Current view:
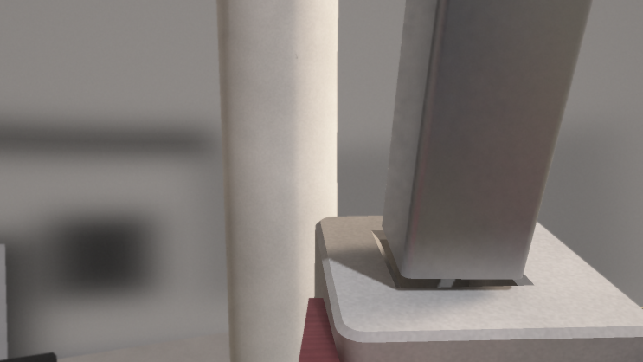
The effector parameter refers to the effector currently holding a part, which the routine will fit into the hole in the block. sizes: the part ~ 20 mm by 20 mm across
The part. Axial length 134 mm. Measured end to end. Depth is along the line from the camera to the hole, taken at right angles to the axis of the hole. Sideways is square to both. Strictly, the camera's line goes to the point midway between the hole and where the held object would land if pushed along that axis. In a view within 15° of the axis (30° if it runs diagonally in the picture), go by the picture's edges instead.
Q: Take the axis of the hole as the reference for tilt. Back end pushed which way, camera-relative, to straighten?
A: Away from the camera.
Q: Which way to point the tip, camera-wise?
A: Toward the camera.
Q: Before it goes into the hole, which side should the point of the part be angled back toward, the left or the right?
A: It should be angled back toward the right.
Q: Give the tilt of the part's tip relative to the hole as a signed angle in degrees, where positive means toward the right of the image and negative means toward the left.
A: -2°
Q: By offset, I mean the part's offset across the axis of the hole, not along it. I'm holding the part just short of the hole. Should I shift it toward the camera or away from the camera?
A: I should shift it away from the camera.
